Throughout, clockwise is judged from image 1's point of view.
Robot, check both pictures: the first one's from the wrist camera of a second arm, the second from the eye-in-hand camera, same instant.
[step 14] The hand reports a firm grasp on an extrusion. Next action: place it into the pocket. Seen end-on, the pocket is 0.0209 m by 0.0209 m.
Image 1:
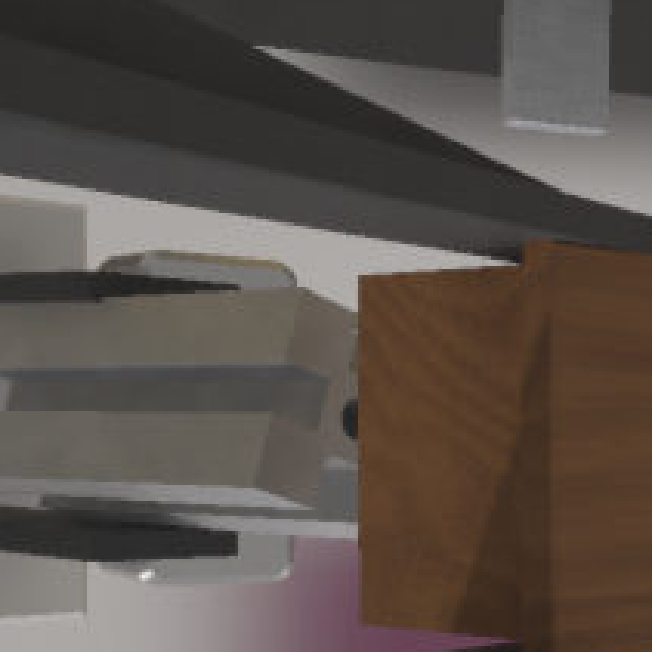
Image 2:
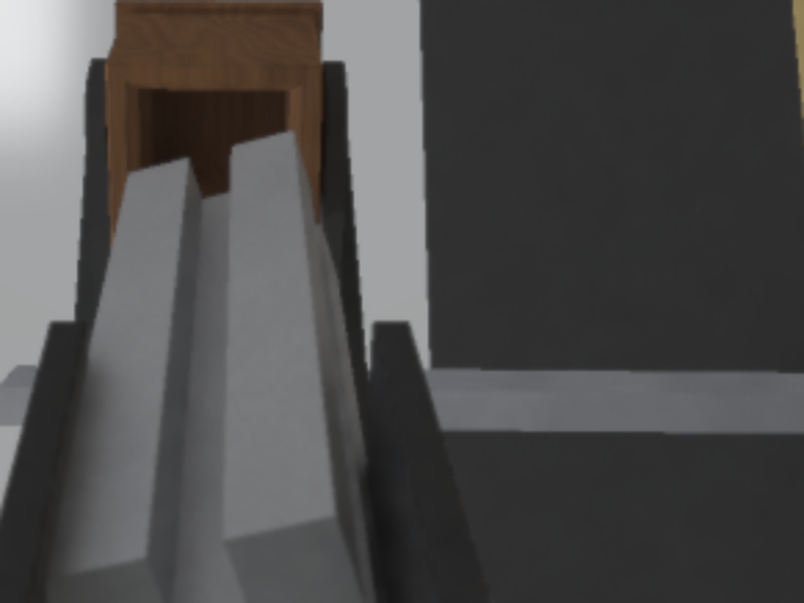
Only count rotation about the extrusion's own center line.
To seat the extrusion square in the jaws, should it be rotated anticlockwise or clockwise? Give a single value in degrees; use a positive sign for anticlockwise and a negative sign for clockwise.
+17
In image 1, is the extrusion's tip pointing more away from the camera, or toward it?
Toward
